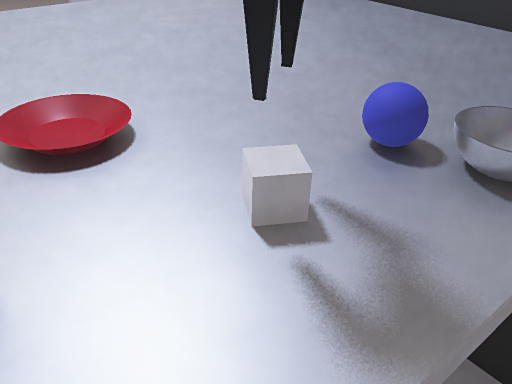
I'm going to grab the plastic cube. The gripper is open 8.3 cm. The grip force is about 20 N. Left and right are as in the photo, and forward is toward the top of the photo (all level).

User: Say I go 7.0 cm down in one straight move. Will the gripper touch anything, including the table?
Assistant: Yes
